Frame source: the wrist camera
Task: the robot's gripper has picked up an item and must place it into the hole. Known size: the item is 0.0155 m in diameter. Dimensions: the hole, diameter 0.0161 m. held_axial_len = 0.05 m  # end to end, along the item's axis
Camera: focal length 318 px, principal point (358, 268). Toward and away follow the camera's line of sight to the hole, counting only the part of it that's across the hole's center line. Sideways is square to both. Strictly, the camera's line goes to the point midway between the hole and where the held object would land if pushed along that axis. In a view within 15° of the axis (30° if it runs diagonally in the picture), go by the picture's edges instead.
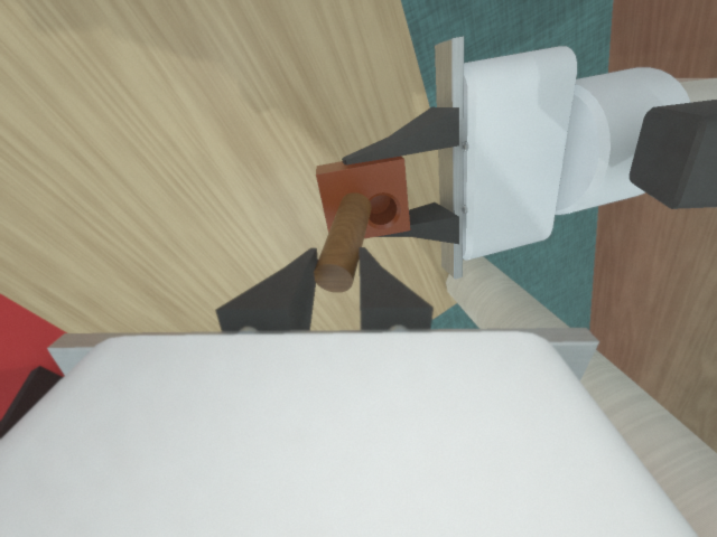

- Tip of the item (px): (355, 206)
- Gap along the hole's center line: 4.4 mm
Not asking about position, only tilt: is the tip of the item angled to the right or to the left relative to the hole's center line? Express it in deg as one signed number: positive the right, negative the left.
20
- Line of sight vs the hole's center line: 21°
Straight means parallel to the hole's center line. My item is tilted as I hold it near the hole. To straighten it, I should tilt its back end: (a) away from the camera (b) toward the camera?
b
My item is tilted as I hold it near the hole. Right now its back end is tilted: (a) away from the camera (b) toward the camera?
a
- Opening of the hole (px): (382, 211)
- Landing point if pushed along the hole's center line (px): (355, 204)
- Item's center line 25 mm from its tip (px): (345, 238)
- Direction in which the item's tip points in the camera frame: [0.17, -0.69, 0.71]
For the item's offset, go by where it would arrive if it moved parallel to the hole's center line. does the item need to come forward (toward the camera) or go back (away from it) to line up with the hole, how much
back, 9.3 mm
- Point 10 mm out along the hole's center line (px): (385, 218)
